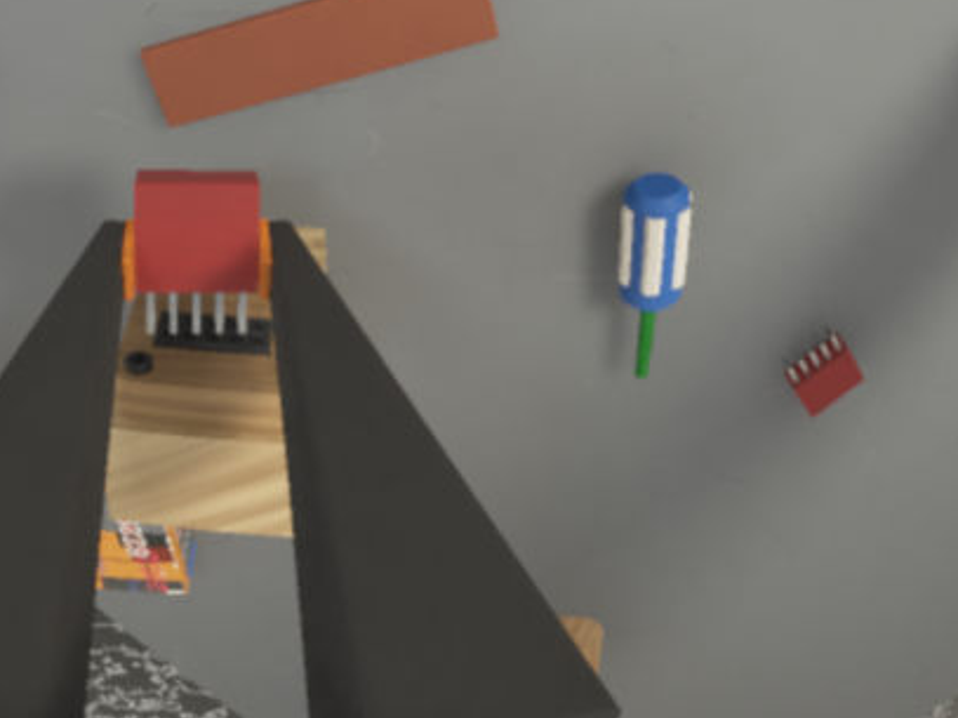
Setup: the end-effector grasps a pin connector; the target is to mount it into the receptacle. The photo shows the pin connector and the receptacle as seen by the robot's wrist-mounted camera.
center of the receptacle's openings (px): (213, 329)
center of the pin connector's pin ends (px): (196, 327)
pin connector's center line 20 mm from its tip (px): (196, 244)
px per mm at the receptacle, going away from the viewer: 2.8
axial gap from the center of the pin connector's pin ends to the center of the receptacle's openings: 3 mm
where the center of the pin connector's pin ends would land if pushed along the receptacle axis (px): (196, 337)
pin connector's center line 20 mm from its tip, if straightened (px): (196, 255)

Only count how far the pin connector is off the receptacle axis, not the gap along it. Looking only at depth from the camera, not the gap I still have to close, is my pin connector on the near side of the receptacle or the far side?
It's on the near side.

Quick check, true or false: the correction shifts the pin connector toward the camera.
False

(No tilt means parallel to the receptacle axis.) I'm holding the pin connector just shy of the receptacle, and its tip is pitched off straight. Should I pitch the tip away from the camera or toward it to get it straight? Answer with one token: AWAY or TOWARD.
AWAY

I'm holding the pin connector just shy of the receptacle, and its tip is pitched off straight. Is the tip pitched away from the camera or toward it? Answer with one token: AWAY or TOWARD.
TOWARD

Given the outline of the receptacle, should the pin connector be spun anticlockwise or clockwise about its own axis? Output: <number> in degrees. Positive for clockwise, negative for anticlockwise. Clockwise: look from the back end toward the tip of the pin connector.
7

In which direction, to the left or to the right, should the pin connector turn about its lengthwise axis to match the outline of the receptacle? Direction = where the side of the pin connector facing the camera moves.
left

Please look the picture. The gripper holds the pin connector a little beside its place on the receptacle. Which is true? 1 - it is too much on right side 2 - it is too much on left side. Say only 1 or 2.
2

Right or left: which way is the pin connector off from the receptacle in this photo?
It's off to the left.

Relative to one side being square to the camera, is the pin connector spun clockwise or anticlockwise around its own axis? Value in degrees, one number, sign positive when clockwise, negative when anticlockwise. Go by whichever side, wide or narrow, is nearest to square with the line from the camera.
0
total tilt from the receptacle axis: 15 deg
